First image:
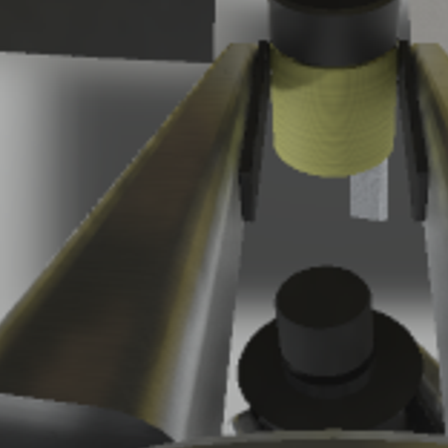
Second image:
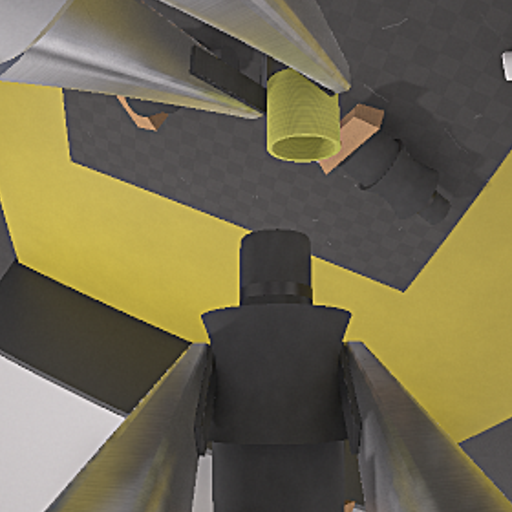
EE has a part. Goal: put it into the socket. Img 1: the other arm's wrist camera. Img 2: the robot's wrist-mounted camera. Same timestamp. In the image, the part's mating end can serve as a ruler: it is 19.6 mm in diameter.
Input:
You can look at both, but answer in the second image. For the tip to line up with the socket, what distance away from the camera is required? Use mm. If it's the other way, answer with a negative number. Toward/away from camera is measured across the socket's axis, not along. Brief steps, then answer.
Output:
The second image: tip at (275, 239), socket at (304, 148)
The first image: tip at (322, 295), socket at (333, 138)
Let g be the gap along the axis, d the offset away from the second image's camera, and s the offset to the right in the second image
s ≈ -8.8 mm
In the second image it looks 24.9 mm out along the axis: 0.93 g + 0.38 d + 0.01 s = 24.9
In the first image it looks 32.2 mm out along the axis: 0.8 g - 0.5 d - 0.33 s = 32.2
Solving: g = 30.7 mm, d = -9.4 mm
Final answer: 9.4
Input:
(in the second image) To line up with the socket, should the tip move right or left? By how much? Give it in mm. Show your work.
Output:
Tip at (275, 239), socket at (304, 148)
Gap along the axis ≈ 30.8 mm
Pushed straight in, it lands at (274, 137)
Its miss has a component of 29.1 px left
Scale that way ≈ 3.32 px/mm
Offset = 29.1 / 3.32 = 8.8 mm
Final answer: 8.8 mm right
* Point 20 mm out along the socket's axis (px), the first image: (333, 215)
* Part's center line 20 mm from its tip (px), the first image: (329, 360)
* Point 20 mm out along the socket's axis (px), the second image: (305, 210)
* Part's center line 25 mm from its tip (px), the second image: (276, 329)
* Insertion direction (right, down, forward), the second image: [-0.01, -0.99, 0.16]
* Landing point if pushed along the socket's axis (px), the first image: (321, 180)
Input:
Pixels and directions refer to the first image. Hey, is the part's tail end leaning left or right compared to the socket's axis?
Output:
Right
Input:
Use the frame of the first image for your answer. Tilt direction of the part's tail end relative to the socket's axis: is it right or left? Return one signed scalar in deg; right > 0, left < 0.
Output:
3
